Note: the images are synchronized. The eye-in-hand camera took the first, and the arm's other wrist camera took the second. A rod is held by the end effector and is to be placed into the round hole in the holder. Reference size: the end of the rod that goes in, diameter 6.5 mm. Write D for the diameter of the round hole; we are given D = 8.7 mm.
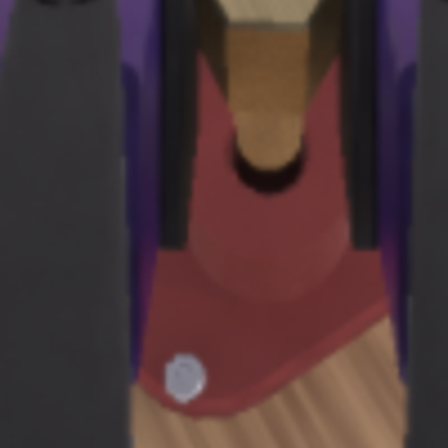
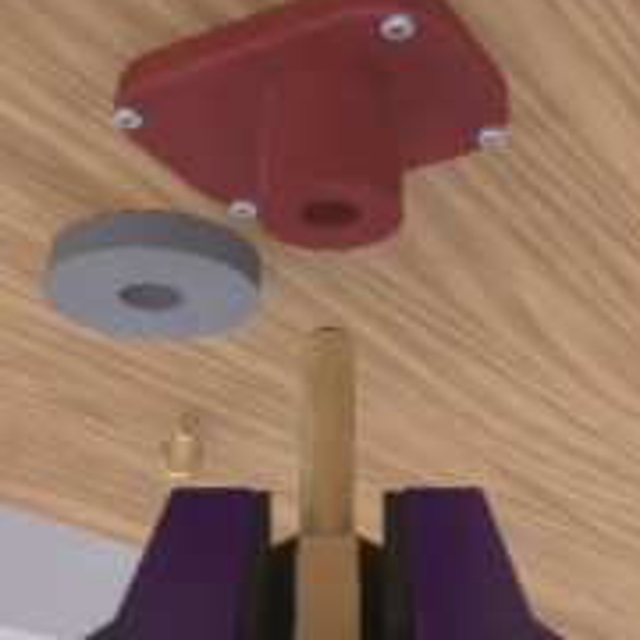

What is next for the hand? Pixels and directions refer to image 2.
Shift the rod 4.2 mm away from the viewer. Then guide it straight in.
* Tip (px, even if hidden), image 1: [269, 135]
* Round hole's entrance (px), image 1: [268, 150]
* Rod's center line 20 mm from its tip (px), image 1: [269, 60]
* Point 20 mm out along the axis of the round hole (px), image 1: [268, 85]
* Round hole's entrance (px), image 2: [330, 217]
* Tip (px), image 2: [328, 336]
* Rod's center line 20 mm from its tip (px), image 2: [327, 516]
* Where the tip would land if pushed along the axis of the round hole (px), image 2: [329, 202]
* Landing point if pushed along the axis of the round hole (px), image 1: [269, 191]
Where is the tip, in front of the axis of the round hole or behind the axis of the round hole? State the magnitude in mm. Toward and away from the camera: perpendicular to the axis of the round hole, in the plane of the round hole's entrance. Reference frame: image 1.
4.2 mm in front
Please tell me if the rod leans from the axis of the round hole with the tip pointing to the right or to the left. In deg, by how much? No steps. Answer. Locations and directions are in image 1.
0 degrees
